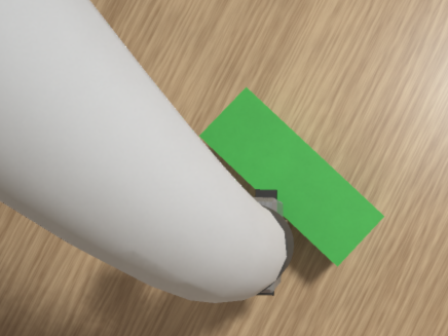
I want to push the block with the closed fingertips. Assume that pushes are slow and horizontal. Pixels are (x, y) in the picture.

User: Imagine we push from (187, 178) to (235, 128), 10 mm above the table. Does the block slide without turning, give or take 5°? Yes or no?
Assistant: No
